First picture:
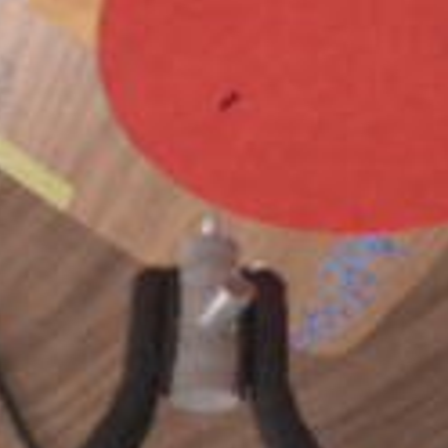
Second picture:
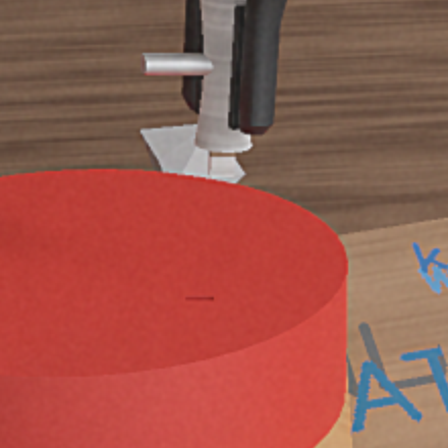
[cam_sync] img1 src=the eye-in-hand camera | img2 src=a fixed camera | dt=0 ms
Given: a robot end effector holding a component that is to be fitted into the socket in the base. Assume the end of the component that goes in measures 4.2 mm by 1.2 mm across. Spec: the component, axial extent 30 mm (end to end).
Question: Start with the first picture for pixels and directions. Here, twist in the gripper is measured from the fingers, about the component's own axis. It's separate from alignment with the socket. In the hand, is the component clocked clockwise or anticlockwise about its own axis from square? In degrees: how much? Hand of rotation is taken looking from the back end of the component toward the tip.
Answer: Unclear from this view: probably between 32° clockwise and 0°. A closer look or another angle would help.
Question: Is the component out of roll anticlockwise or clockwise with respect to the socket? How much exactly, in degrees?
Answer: Unclear from this view: somewhere between 11° anticlockwise and 43° anticlockwise. I'd look again from closer, or from another side.
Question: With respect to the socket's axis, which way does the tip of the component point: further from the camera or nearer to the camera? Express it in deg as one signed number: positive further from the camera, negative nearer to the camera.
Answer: -4
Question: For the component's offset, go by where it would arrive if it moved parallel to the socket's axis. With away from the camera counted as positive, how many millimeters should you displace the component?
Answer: -3.7 mm
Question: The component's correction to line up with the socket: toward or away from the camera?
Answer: Toward
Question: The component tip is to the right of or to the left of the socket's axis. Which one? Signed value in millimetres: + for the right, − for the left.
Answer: -2.1
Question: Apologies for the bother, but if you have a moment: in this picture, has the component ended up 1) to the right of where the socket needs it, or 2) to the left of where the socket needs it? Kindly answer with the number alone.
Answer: 2
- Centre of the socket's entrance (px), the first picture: (230, 101)
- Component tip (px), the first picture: (210, 218)
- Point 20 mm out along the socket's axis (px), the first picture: (226, 194)
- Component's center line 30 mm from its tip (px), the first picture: (203, 398)
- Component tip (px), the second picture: (221, 175)
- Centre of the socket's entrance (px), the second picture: (199, 297)
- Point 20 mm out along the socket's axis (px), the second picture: (195, 187)
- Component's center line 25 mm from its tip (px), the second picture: (227, 25)
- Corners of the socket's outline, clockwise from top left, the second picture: (185, 295), (213, 295), (213, 299), (184, 299)
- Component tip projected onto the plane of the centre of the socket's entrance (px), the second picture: (224, 297)
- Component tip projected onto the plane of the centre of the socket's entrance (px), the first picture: (216, 115)
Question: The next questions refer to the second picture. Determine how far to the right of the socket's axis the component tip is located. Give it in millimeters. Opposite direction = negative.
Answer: 4.3
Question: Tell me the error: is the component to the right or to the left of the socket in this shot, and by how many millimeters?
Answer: To the right, 4.3 millimeters
